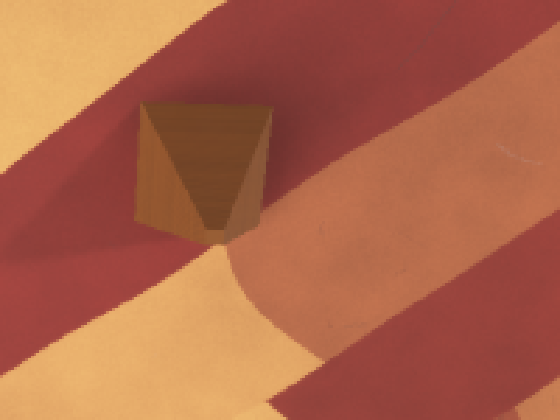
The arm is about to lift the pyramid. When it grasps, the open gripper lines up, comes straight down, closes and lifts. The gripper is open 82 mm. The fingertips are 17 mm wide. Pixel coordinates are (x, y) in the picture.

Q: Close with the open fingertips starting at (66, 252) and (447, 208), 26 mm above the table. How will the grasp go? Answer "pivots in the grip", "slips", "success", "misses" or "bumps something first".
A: success
